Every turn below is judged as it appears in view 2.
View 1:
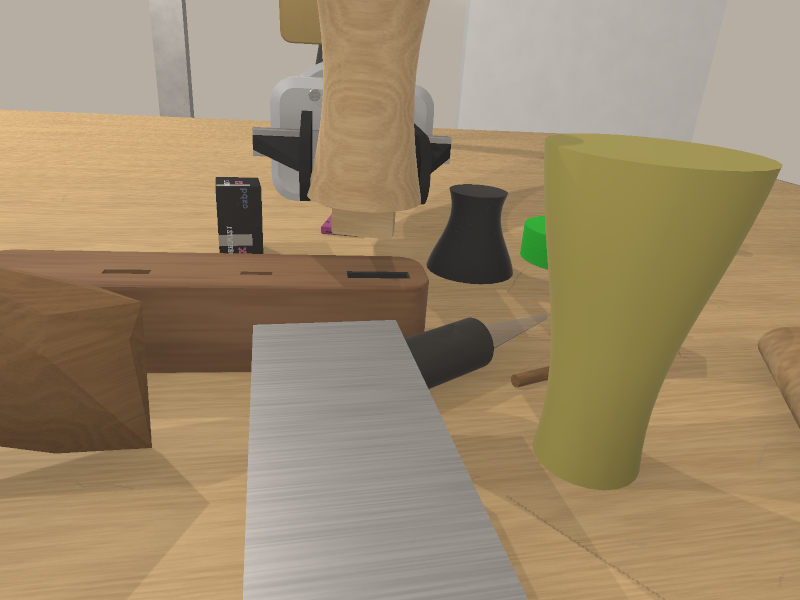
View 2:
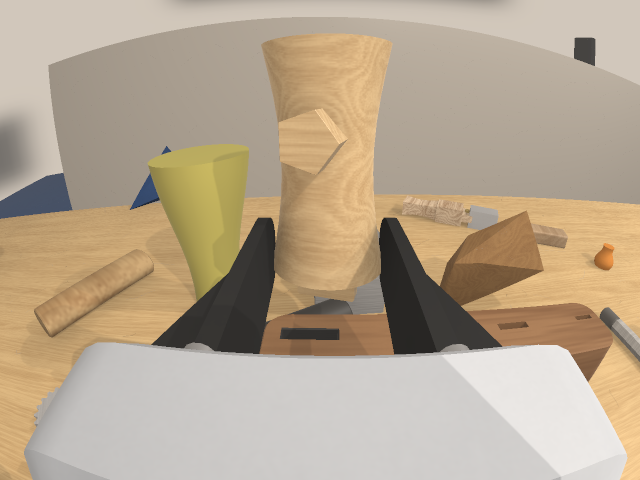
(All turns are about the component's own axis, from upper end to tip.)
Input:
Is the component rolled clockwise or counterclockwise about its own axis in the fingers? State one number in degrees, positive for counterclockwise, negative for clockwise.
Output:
-15
